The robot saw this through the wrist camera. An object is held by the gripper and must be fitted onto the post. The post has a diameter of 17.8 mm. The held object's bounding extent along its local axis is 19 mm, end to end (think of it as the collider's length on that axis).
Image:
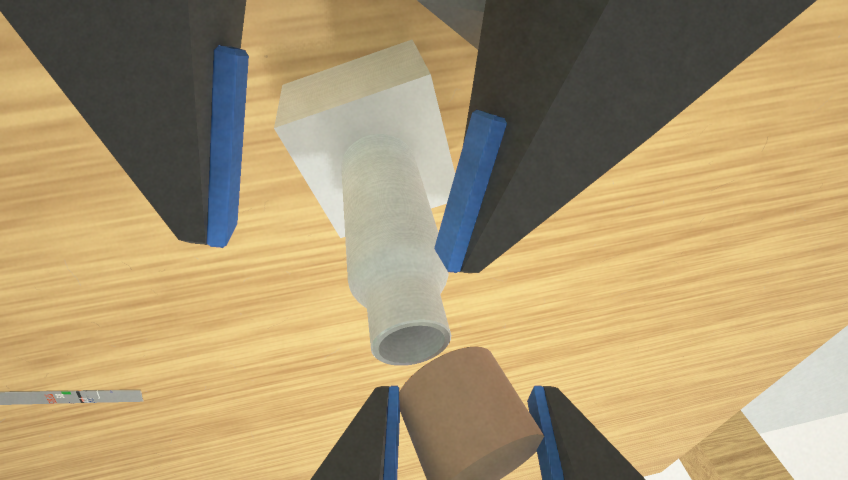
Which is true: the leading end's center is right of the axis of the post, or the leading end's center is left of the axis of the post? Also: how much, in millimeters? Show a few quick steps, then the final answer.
Leading end at (446, 379), post at (411, 345)
Gap along the axis ≈ 6.3 mm
Pushed straight on, it lands at (439, 354)
Its miss has a component of 25.4 px right
Scale that way ≈ 4.46 px/mm
Offset = 25.4 / 4.46 = 5.7 mm
Answer: right, 5.7 mm
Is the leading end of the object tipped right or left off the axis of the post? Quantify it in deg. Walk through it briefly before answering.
Leading end at (446, 379)
10 mm back along its center line: (467, 423)
If it were straight, that would be at (457, 426)
The difference has a component of 11.3 px right
At about 4.97 px/mm, that's 11.3 / 4.97 = 2.3 mm
Its back end leans asin(2.3 / 10) = 13° that way, so its leading end points left
Answer: left, 13°
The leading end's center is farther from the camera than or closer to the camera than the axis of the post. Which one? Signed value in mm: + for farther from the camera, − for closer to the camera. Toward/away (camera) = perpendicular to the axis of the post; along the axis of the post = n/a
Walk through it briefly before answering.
Leading end at (446, 379), post at (411, 345)
Gap along the axis ≈ 6.3 mm
Pushed straight on, it lands at (439, 354)
Its miss has a component of 14.8 px farther from the camera
Scale that way ≈ 2.28 px/mm
Offset = 14.8 / 2.28 = 6.5 mm
Answer: 6.5
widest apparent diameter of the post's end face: 82 px
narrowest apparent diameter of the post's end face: 43 px
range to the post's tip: 8.7 cm
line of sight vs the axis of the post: 59°
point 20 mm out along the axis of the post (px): (429, 442)
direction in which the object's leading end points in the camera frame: [-0.40, -0.62, 0.67]
